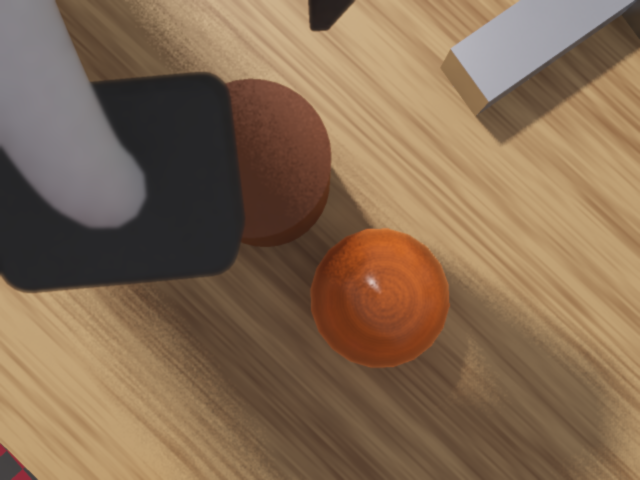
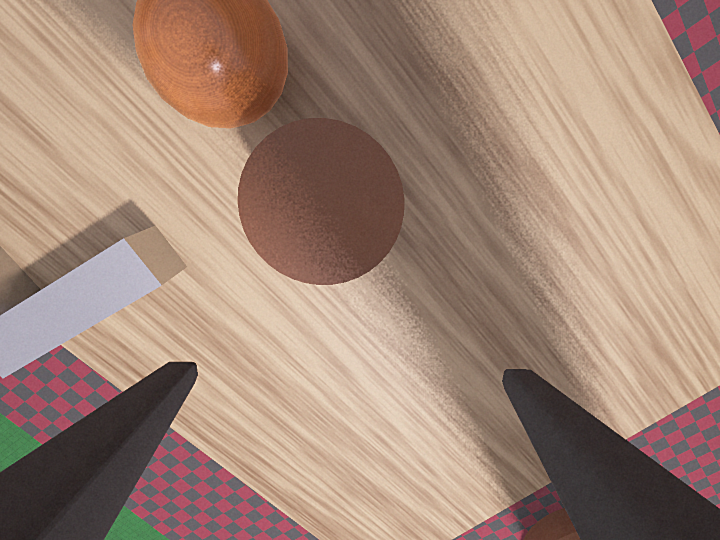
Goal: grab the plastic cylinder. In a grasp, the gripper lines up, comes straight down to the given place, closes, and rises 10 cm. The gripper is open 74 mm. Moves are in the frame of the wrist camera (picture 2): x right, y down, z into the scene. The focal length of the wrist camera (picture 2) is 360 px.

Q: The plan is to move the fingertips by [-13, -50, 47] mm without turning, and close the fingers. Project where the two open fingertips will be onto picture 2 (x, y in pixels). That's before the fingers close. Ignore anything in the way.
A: [219, 199] and [418, 205]

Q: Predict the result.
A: It's held firmly, and lifts cleanly.

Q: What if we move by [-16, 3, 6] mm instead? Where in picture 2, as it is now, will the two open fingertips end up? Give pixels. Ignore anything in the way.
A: [144, 375] and [430, 381]

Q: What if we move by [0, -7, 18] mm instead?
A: [225, 329] and [478, 335]

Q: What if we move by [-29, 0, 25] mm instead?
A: [140, 346] and [379, 351]

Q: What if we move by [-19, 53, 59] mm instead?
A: [216, 460] and [399, 463]

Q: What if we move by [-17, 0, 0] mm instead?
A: [126, 369] and [433, 376]

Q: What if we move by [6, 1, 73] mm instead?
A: [285, 325] and [452, 329]

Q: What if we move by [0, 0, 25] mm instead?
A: [233, 347] and [471, 352]
